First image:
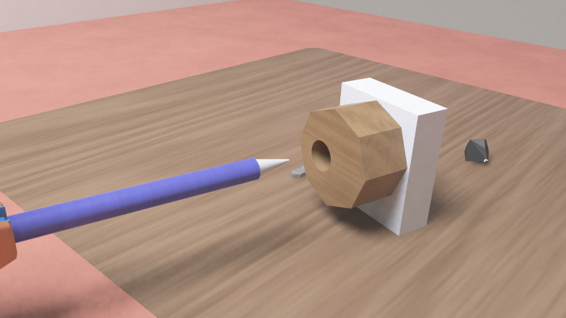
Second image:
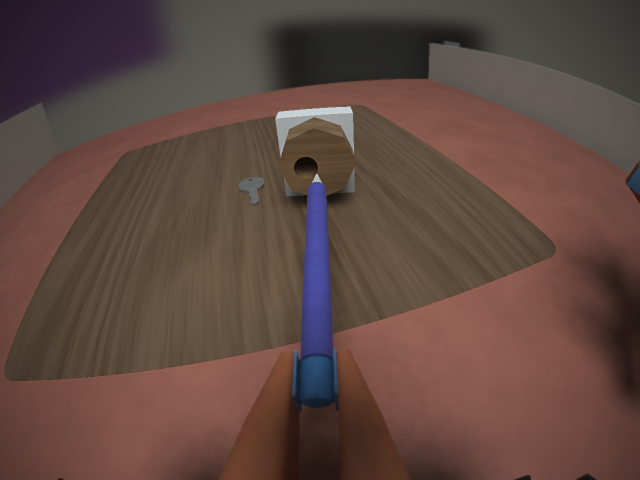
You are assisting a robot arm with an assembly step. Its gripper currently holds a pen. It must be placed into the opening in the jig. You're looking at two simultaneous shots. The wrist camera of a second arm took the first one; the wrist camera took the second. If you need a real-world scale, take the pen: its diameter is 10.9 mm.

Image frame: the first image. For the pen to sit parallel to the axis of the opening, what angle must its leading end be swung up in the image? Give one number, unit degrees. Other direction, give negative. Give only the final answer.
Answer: 0.0
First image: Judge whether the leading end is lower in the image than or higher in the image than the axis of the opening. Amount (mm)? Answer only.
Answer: Higher, 1.9 mm
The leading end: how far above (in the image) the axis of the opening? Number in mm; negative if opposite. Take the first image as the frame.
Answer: 1.9
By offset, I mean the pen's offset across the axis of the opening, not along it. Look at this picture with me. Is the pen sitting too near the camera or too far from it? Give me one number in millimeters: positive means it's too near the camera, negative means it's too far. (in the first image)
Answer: +11.1 mm
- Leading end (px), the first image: [288, 160]
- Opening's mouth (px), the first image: [320, 155]
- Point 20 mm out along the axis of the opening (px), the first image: [290, 163]
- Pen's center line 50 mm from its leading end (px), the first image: [198, 182]
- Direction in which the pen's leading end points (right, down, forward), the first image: [0.83, -0.21, 0.51]
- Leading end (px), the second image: [316, 174]
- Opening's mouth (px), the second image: [305, 167]
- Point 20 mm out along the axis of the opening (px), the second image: [305, 180]
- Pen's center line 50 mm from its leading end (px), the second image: [316, 219]
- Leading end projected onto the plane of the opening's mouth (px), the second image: [316, 157]
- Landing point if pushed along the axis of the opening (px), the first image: [331, 149]
